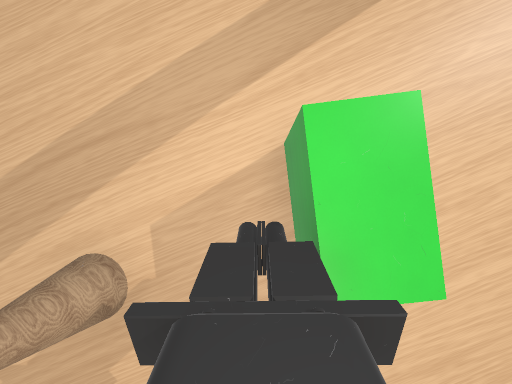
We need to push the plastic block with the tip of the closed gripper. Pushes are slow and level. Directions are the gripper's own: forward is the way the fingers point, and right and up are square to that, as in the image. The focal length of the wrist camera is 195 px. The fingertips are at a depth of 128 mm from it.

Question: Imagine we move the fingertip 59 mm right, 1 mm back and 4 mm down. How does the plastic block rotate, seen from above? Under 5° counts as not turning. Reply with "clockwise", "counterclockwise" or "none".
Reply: counterclockwise

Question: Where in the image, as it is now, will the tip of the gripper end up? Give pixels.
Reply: (351, 238)

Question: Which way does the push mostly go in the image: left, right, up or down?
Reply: right

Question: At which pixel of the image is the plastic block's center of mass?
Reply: (341, 198)

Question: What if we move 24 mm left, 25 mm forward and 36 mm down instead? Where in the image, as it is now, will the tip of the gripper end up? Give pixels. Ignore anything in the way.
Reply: (233, 256)
